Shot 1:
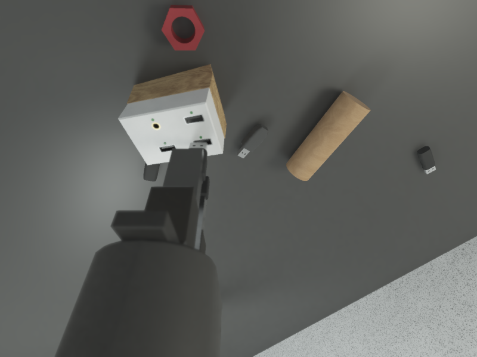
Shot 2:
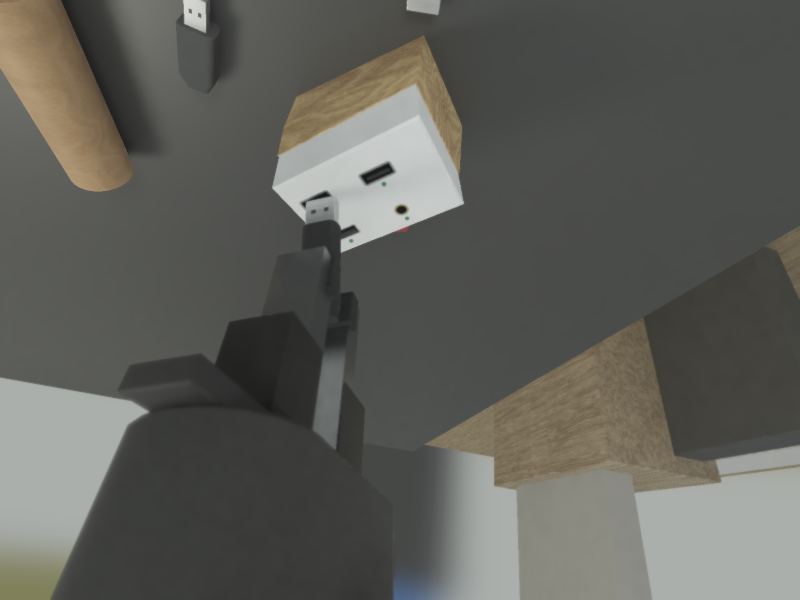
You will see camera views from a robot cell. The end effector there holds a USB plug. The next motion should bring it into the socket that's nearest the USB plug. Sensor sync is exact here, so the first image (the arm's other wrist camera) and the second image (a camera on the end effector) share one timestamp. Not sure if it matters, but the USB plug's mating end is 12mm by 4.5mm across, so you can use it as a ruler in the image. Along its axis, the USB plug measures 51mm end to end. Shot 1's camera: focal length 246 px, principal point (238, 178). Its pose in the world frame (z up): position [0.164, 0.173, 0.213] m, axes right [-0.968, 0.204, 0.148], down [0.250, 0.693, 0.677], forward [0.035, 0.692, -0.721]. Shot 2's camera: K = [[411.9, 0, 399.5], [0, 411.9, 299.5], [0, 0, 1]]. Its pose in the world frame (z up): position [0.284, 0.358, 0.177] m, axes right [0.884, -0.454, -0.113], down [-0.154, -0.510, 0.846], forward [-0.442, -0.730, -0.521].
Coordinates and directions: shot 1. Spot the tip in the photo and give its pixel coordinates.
(198, 145)
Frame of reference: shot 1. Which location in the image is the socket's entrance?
(203, 142)
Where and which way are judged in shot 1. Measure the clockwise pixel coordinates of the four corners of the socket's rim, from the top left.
(194, 141), (210, 138), (212, 144), (196, 146)
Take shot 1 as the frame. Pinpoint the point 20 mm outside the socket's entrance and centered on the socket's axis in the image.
(199, 160)
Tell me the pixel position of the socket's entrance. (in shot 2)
(316, 201)
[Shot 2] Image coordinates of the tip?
(322, 201)
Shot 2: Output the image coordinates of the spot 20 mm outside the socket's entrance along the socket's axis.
(312, 237)
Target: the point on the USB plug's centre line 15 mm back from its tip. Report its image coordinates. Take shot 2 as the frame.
(321, 233)
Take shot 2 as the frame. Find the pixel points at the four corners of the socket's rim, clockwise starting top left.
(300, 203), (326, 191), (333, 199), (308, 211)
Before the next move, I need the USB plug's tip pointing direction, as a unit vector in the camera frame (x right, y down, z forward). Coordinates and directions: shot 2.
[-0.05, -0.91, 0.42]
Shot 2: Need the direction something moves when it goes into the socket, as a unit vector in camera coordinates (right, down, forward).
[-0.04, -0.81, 0.59]
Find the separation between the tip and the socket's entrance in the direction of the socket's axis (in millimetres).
1.9 mm
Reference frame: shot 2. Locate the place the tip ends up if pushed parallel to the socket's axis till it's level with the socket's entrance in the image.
(323, 198)
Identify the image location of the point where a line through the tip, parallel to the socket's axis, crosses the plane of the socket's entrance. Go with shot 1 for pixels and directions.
(199, 143)
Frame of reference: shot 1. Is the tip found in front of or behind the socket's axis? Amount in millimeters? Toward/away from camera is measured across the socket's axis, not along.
behind, 1.3 mm
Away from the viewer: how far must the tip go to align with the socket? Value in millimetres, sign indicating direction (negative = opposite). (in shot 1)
-1.3
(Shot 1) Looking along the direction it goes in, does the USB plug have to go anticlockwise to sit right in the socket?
Yes
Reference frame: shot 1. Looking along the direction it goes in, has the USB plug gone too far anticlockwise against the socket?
No
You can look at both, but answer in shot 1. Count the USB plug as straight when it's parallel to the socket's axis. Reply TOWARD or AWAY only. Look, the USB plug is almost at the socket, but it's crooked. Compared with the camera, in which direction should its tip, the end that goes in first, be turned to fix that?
TOWARD
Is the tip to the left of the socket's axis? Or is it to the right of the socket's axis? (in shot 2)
right
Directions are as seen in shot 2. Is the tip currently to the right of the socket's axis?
yes
